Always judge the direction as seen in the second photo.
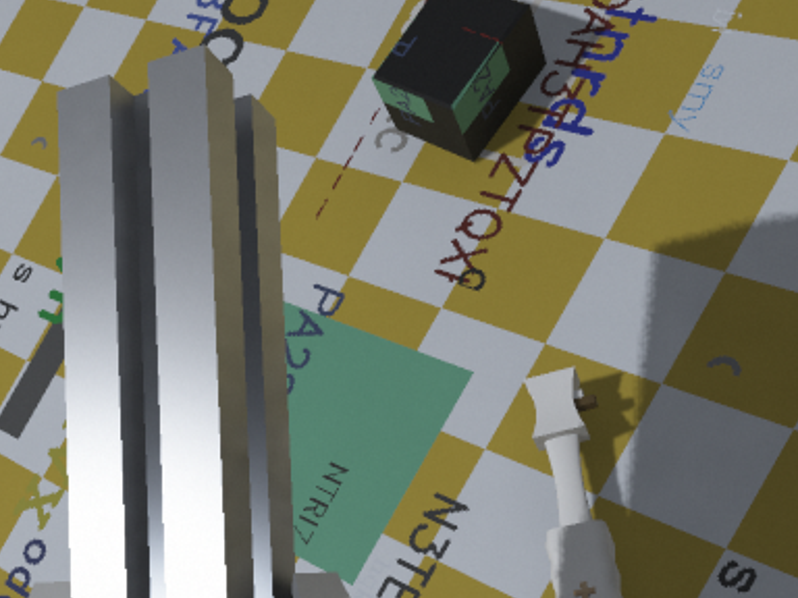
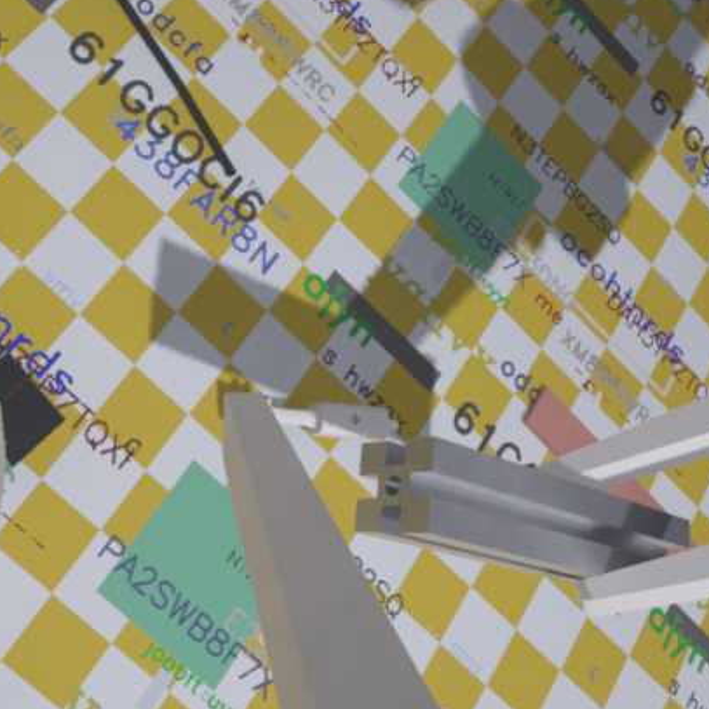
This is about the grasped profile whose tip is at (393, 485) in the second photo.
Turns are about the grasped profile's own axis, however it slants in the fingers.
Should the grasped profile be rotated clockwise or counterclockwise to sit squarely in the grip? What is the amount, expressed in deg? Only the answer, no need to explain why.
28° counterclockwise
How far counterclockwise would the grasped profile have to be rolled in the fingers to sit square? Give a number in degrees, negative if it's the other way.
28
